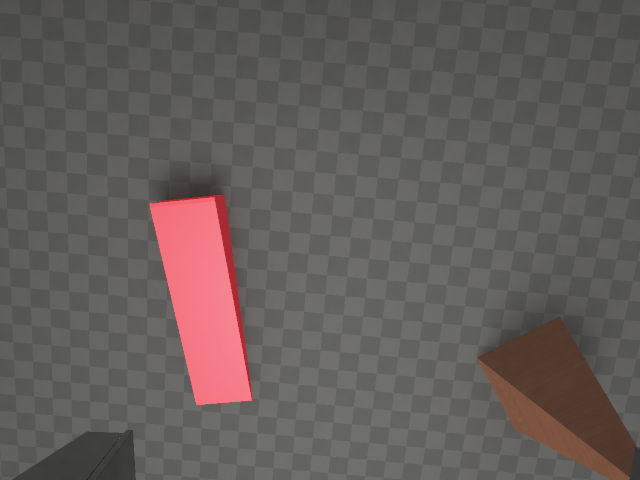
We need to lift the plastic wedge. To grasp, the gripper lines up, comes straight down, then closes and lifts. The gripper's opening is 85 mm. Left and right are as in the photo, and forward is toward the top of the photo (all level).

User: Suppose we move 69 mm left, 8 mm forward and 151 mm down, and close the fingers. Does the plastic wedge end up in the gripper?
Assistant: Yes

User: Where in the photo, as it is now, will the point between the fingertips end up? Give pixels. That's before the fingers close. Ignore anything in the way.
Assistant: (213, 253)

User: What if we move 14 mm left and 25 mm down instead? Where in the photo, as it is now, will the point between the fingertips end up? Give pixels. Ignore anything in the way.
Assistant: (305, 396)

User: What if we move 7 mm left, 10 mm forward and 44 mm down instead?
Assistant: (334, 326)

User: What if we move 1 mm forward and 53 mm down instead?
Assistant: (358, 344)

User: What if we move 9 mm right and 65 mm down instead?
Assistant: (385, 331)

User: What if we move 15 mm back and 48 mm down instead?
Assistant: (359, 402)
